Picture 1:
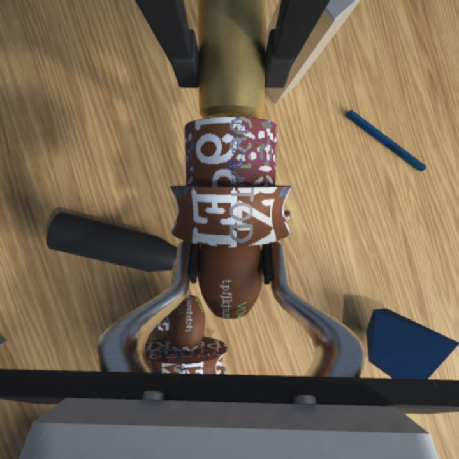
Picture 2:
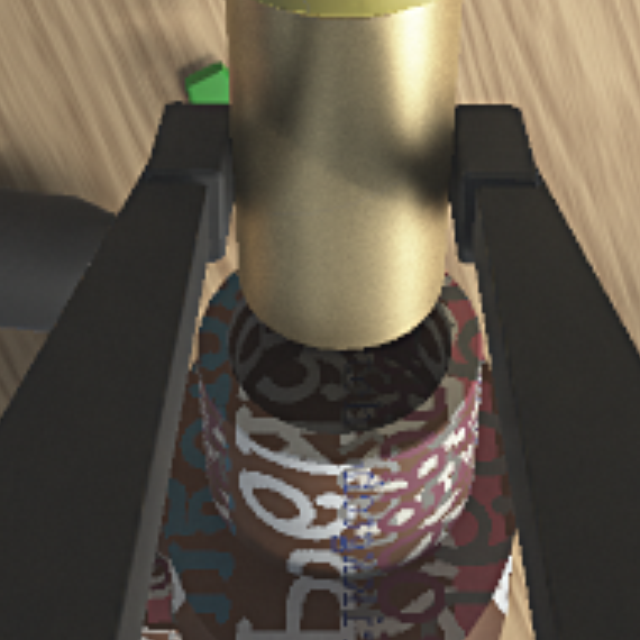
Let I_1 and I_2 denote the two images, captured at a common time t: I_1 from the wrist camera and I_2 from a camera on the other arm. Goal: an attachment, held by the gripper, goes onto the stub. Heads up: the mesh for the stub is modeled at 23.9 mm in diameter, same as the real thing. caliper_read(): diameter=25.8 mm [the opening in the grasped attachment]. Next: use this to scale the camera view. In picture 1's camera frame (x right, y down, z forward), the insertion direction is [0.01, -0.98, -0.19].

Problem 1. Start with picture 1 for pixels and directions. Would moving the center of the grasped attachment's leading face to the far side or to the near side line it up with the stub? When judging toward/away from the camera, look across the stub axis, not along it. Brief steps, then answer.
Picture 1: leading end at [230, 127], stub at [231, 119]
Picture 2: leading end at [339, 336], stub at [341, 278]
Let g be the gap along the axis, d the offset away from picture 1's camera, and s the offset to the right in picture 1
s ≈ -0.1 mm
In picture 1 it looks 2.4 mm out along the axis: 0.98 g + 0.21 d = 2.4
In picture 2 it looks 6.4 mm out along the axis: 0.68 g - 0.73 d = 6.4
Solving: g = 3.6 mm, d = -5.4 mm
Answer: Far side
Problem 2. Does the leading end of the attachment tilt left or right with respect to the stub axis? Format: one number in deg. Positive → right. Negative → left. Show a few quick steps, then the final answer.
Leading end at [230, 127]
50 mm back along its center line: [230, 261]
If it were straight, that would be at [229, 261]
The difference has a component of 1.2 px right
At about 2.54 px/mm, that's 1.2 / 2.54 = 0.5 mm
Its rear end leans asin(0.5 / 50) = 1° that way, so its leading end points left
Answer: -1
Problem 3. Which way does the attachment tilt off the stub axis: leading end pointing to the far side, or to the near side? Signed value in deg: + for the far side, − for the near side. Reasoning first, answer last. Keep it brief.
If it were straight, the attachment would be seen about 79° from end-on
It's seen about 79° from end-on
Its rear end leans 79 - 79 = 0°
Answer: 0
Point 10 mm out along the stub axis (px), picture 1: [230, 147]
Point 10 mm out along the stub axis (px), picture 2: [340, 336]
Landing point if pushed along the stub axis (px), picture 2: [339, 314]
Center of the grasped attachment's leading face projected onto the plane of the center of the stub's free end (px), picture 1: [230, 116]
